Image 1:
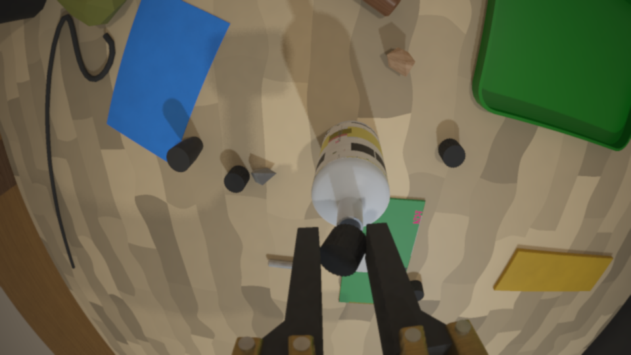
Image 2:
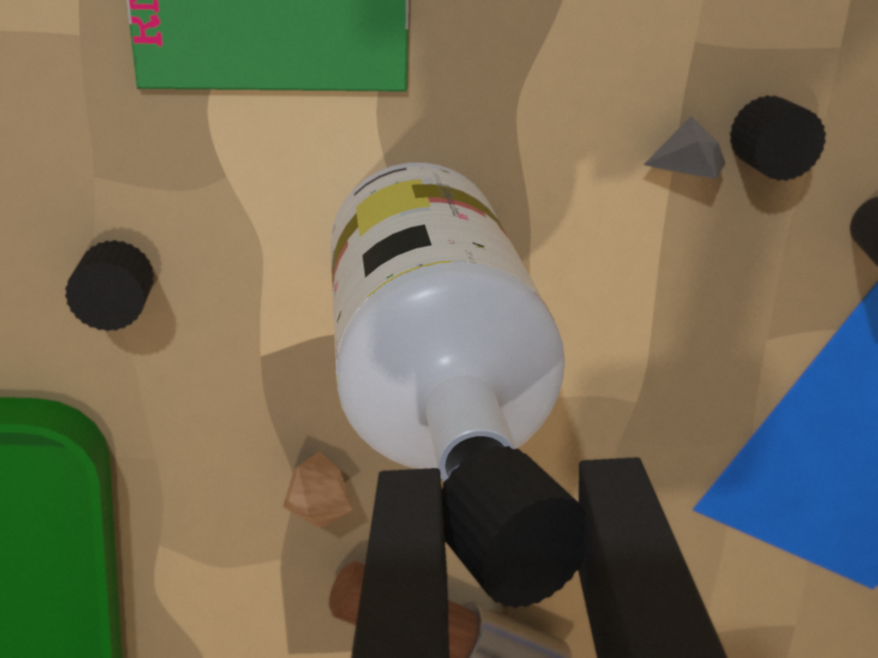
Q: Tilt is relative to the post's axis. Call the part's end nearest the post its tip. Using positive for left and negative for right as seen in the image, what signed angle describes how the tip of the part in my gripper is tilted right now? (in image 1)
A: -19°
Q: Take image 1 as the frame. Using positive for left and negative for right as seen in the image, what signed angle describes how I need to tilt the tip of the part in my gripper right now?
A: 19°
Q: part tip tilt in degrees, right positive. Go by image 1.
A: 19
